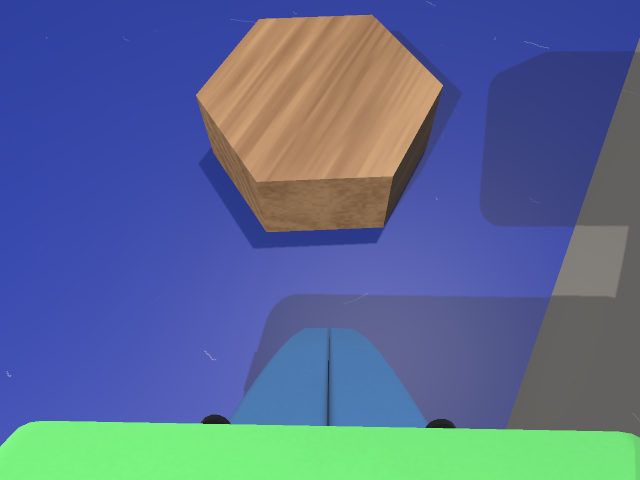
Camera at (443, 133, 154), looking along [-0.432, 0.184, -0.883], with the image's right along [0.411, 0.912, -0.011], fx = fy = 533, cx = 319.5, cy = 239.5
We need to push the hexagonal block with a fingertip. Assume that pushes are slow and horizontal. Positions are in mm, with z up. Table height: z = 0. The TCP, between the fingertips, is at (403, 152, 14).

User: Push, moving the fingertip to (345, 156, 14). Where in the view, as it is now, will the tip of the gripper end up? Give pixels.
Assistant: (263, 173)

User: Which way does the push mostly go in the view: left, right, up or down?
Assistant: up

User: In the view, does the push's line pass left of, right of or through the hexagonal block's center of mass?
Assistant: Left of it

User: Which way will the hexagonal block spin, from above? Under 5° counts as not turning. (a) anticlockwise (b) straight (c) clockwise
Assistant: c

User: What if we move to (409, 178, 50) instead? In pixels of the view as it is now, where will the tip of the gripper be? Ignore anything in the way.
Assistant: (452, 260)

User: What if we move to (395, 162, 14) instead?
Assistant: (349, 296)

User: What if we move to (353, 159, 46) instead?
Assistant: (275, 119)

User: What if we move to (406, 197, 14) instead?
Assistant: (478, 282)

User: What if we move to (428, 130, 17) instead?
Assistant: (287, 463)

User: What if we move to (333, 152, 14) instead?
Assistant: (240, 149)
